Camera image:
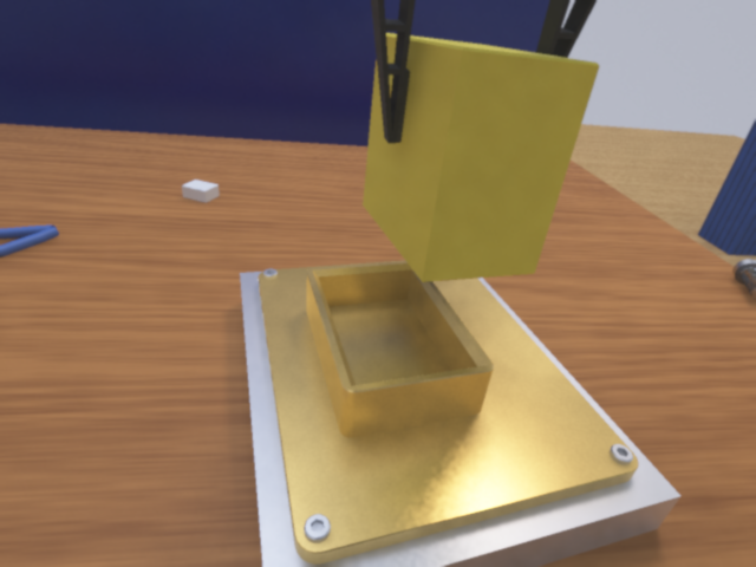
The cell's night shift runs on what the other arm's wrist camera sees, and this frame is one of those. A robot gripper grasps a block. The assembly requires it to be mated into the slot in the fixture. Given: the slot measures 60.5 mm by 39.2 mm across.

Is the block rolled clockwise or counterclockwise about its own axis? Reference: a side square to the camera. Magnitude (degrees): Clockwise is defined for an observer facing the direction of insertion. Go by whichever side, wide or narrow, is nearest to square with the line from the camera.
29 deg counterclockwise
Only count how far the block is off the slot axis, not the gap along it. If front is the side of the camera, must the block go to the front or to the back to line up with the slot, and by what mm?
To the front, 16.0 mm.
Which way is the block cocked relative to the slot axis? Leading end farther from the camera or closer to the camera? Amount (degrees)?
2 deg closer
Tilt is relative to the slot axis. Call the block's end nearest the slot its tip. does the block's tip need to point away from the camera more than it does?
yes
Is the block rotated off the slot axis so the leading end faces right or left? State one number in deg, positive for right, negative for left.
-1
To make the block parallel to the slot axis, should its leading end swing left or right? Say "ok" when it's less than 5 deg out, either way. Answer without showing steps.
ok
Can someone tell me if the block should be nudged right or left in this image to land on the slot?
It should be nudged left.
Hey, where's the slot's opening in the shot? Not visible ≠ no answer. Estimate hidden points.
(389, 312)
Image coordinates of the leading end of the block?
(438, 237)
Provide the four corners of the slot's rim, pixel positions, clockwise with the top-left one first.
(318, 272), (411, 265), (479, 361), (356, 380)
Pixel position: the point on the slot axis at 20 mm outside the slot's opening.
(395, 262)
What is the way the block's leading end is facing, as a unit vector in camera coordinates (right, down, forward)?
[-0.11, 0.86, 0.49]
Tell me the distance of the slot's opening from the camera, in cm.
15.9 cm
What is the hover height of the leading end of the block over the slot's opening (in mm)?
23.7
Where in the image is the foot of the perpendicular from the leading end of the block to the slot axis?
(396, 252)
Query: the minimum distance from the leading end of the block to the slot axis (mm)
20.8
